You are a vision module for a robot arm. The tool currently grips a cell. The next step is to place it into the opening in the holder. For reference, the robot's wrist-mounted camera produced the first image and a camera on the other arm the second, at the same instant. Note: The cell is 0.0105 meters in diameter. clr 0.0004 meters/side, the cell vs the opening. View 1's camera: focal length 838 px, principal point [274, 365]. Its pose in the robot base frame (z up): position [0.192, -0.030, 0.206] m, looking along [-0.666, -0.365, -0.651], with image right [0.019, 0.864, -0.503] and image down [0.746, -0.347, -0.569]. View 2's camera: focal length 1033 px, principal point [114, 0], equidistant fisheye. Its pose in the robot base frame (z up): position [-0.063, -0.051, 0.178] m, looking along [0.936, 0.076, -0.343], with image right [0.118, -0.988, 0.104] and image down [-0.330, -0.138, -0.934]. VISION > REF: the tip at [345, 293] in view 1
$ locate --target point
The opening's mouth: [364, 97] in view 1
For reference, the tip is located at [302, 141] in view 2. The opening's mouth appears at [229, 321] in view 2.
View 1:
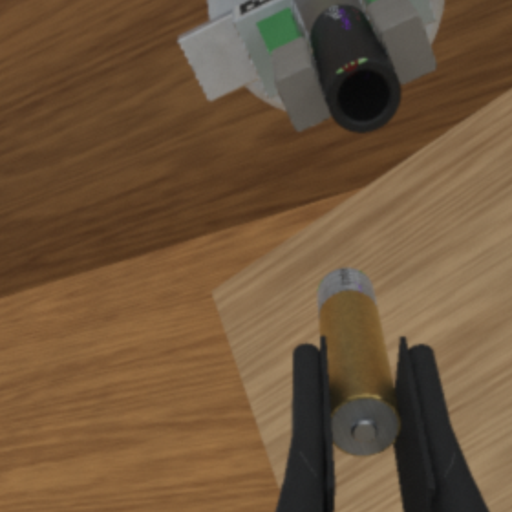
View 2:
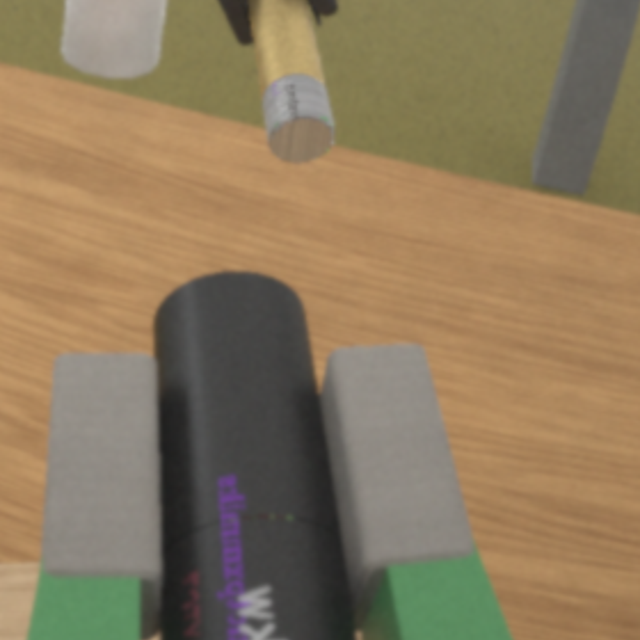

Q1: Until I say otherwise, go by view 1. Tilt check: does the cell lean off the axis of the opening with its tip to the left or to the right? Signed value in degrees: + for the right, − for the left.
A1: 1
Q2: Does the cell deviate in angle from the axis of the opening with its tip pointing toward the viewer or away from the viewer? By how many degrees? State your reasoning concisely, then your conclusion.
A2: If it were straight, the cell would be seen about 32° from end-on
It's seen about 25° from end-on
Its back end leans 32 - 25 = 7° toward the viewer, so its tip points away from the viewer
=> 7° away
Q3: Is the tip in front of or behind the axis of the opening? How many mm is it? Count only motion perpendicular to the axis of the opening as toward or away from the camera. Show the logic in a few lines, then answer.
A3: View 1: tip at [345, 293], opening at [364, 97]
View 2: tip at [302, 141], opening at [229, 321]
Let g be the gap along the axis, d the offset away from view 1's camera, and s the offset to the right in view 1
s ≈ -14.2 mm
In view 1 it looks 30.6 mm out along the axis: 0.34 g + 0.93 d + 0.1 s = 30.6
In view 2 it looks 26.2 mm out along the axis: 0.75 g - 0.67 d + 0.01 s = 26.2
Solving: g = 49.7 mm, d = 16.3 mm
=> 16.3 mm behind
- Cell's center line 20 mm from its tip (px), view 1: [352, 345]
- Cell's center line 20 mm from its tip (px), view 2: [287, 57]
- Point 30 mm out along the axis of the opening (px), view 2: [211, 149]
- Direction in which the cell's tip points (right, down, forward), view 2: [-0.01, 0.60, -0.80]
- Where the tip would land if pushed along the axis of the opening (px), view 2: [355, 396]
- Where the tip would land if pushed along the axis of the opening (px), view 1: [322, 182]
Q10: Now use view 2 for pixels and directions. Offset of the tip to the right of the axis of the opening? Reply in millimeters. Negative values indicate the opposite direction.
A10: 12.8
